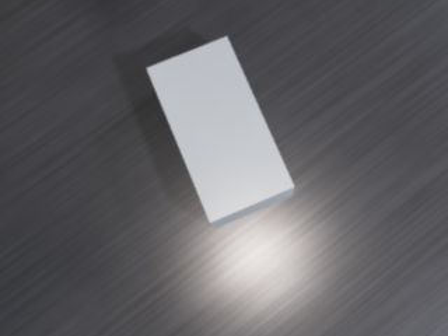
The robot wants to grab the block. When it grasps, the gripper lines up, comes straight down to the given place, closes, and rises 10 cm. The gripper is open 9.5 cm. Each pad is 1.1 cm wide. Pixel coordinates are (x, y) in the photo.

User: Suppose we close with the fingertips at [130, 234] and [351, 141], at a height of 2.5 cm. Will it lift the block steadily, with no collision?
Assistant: No.
